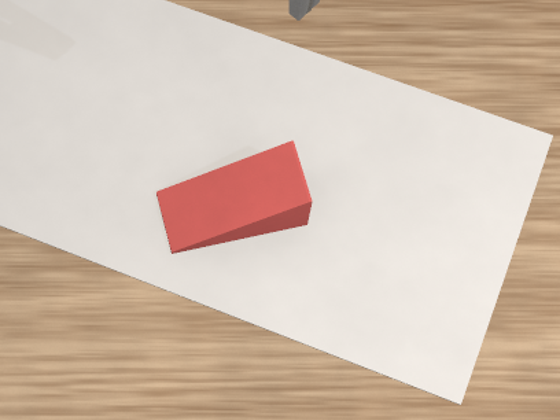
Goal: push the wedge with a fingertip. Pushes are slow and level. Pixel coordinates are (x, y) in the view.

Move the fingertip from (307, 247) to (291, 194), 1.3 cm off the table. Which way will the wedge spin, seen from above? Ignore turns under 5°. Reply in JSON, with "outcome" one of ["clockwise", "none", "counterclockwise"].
{"outcome": "counterclockwise"}

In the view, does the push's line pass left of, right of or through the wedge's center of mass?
Right of it

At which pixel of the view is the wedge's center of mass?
(251, 197)

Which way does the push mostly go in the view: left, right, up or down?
up
